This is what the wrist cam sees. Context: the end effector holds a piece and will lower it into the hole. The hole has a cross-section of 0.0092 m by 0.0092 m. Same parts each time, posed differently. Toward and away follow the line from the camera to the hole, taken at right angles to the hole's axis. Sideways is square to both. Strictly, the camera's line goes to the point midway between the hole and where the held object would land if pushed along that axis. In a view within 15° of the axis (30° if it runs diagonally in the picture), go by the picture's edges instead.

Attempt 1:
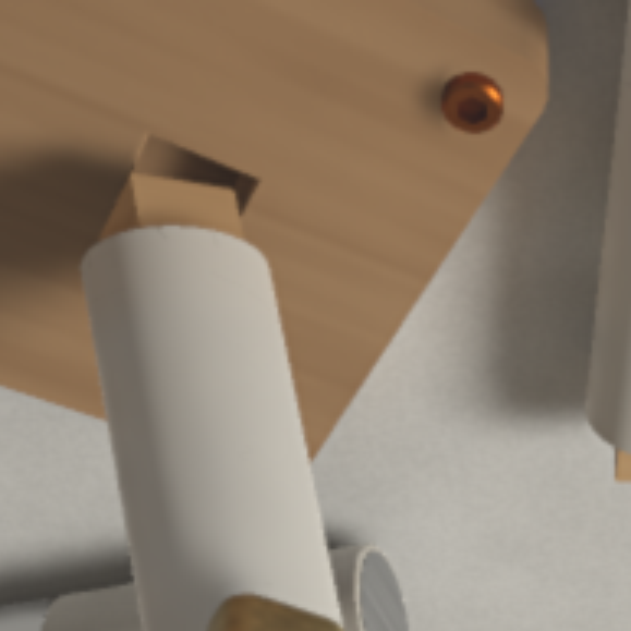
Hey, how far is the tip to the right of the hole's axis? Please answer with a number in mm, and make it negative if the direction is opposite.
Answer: -1

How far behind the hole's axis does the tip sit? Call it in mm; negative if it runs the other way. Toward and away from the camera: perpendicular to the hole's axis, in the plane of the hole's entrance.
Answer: 0

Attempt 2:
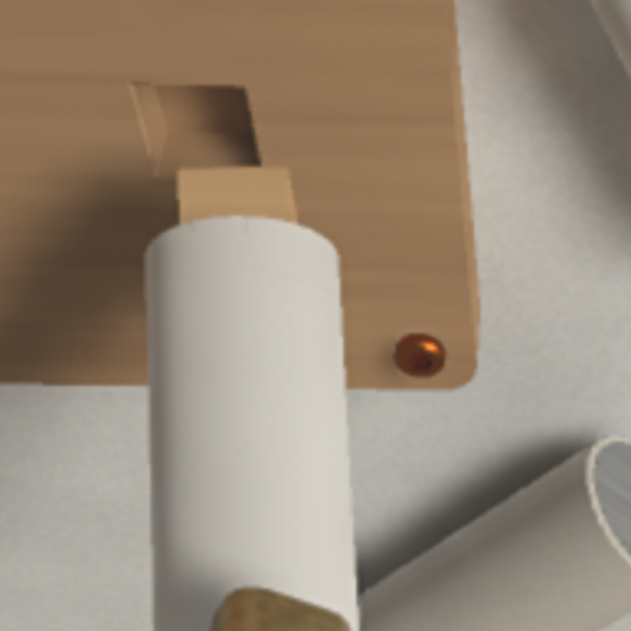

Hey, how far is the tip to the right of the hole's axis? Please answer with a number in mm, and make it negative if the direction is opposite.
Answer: 4

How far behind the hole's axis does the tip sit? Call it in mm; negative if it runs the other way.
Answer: -2
